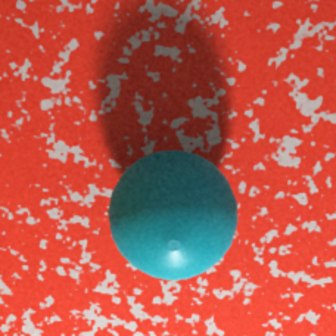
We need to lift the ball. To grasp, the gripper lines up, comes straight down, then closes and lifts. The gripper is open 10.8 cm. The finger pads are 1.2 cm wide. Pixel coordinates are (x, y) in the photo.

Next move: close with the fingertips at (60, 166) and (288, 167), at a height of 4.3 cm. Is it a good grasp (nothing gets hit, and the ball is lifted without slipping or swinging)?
No
